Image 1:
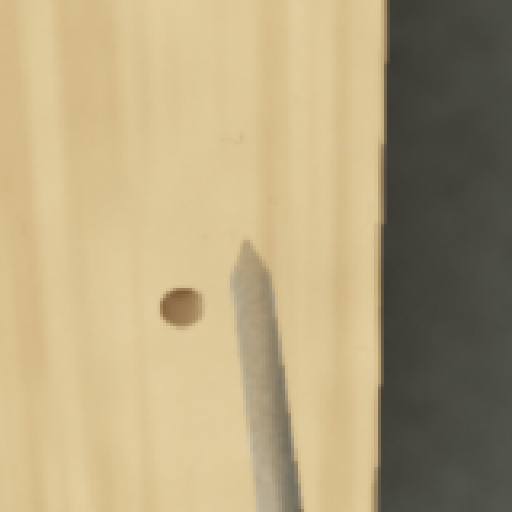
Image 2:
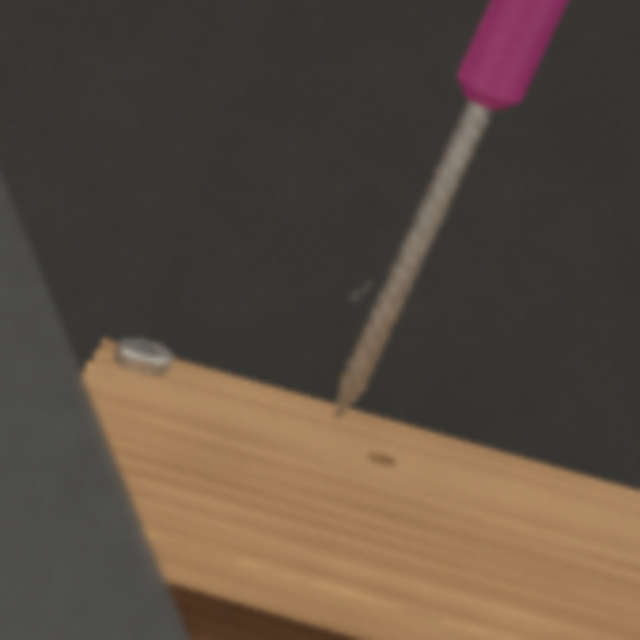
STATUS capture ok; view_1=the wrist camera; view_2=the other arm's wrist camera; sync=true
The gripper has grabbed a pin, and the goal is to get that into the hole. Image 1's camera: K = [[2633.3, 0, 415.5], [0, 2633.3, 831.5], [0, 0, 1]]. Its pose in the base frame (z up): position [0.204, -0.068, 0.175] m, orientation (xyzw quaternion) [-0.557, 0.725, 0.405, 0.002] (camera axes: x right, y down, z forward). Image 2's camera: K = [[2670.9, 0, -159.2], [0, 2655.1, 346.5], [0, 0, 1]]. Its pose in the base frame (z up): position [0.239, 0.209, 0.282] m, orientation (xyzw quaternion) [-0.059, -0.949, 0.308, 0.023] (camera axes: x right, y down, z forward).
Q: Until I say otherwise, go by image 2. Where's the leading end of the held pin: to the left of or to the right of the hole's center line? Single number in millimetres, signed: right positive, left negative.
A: -6.0
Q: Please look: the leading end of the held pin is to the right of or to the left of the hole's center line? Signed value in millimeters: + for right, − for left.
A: -6.0
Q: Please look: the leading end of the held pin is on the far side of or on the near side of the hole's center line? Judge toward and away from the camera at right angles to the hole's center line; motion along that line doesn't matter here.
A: far side
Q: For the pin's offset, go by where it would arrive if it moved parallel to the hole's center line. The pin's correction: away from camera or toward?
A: Toward the camera.
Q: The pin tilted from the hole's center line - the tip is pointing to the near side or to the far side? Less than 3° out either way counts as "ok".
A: ok
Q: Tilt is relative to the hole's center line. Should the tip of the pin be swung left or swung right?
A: It should be swung right.
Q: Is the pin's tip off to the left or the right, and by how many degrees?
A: The left, 7.9°
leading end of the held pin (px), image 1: (246, 241)
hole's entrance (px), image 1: (182, 307)
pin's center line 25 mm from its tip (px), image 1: (277, 485)
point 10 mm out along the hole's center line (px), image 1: (194, 383)
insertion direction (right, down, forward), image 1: [-0.14, -0.66, 0.73]
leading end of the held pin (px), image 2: (336, 418)
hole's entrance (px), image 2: (381, 459)
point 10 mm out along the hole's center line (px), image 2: (406, 377)
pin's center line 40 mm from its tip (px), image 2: (483, 99)
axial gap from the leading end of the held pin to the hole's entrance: 1.7 mm
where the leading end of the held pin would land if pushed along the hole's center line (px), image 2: (333, 431)
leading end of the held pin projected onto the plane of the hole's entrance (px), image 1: (244, 229)
